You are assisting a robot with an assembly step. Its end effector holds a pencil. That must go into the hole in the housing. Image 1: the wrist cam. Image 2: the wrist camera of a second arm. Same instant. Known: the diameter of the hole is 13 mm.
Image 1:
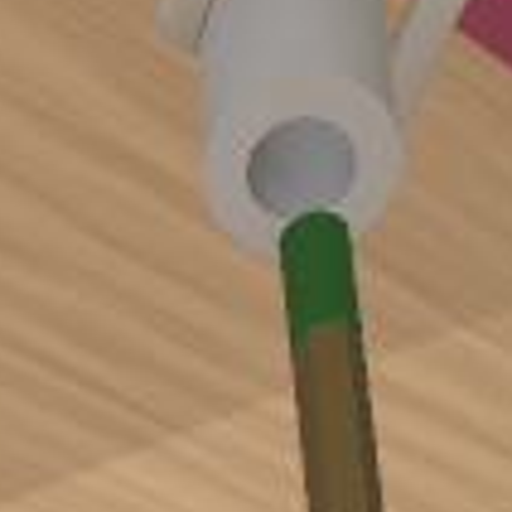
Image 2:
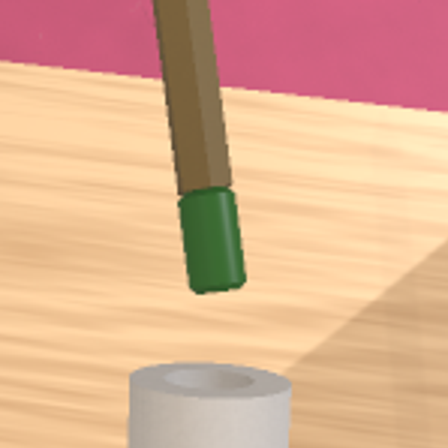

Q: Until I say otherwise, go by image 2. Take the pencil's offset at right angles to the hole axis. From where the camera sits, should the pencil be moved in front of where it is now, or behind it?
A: behind

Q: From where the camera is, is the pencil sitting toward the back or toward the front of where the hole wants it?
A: front

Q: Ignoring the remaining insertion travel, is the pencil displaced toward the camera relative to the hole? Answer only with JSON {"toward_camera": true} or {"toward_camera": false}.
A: {"toward_camera": true}

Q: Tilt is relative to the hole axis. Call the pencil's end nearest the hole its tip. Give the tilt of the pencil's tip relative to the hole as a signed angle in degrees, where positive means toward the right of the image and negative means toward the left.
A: +9°

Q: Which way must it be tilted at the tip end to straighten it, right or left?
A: left

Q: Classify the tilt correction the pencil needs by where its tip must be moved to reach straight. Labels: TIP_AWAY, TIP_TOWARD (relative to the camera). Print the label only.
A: TIP_AWAY

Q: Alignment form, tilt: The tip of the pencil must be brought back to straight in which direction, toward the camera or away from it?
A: The tip must be brought back 6° away from the camera.

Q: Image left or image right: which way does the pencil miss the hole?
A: Image right

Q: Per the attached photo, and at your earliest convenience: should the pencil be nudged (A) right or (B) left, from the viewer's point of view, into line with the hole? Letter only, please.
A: B
